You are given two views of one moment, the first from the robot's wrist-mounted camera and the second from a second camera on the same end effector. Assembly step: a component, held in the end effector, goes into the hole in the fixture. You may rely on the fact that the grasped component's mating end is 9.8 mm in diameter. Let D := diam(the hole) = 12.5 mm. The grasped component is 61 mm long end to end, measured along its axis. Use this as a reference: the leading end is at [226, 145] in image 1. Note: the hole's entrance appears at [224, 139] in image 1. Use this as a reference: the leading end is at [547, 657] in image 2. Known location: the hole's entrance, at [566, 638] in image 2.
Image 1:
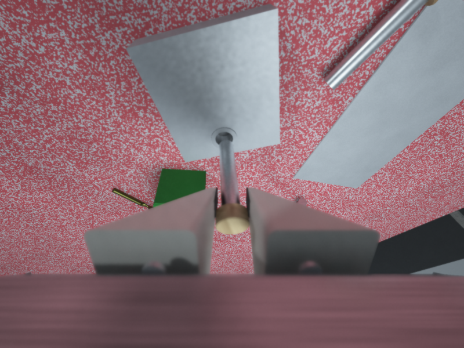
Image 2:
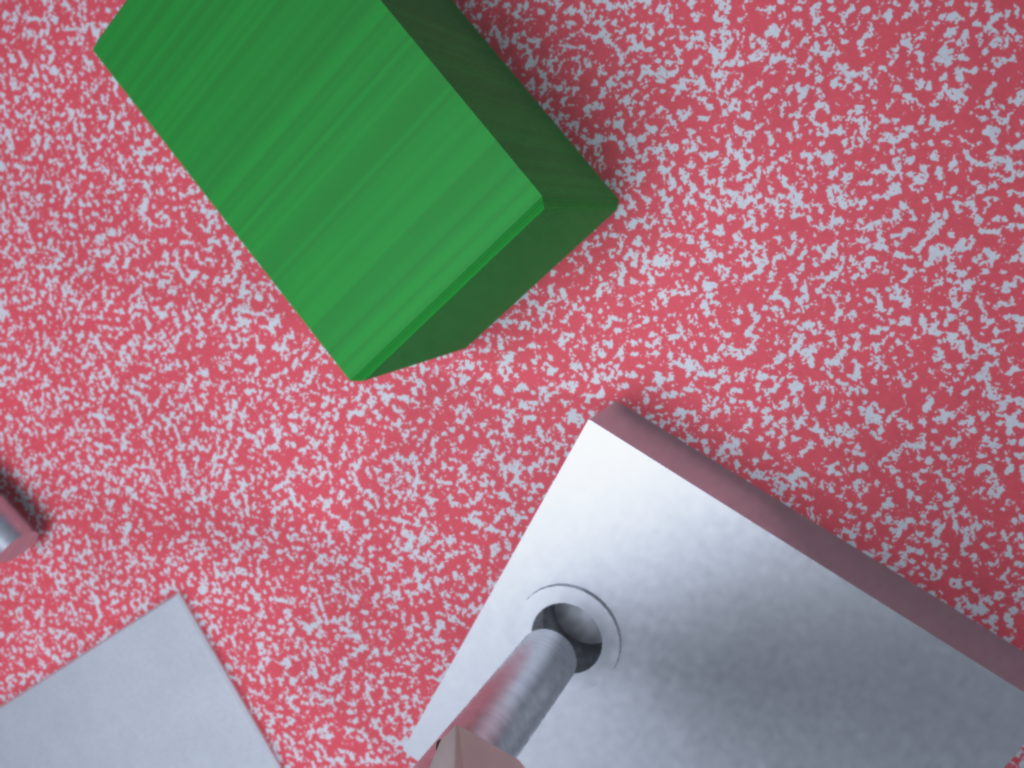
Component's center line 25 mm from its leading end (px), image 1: [228, 172]
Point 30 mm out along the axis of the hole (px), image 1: [226, 169]
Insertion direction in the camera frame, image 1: [-0.07, -0.73, 0.68]
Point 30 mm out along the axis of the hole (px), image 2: [501, 724]
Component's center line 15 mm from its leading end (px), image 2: [514, 700]
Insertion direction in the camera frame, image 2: [0.36, -0.16, 0.92]
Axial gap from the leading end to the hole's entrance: 7.0 mm
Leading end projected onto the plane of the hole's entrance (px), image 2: [560, 640]
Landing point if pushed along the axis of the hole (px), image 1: [225, 139]
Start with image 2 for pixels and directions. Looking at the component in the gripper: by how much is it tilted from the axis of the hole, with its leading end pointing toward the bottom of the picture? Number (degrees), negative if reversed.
0
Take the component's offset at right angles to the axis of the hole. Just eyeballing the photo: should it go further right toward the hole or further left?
It should go further right.
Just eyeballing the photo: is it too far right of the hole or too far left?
It's too far left.
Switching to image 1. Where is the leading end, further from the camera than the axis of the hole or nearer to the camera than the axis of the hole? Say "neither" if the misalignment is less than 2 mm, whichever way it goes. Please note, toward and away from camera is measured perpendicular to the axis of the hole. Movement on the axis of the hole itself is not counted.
neither
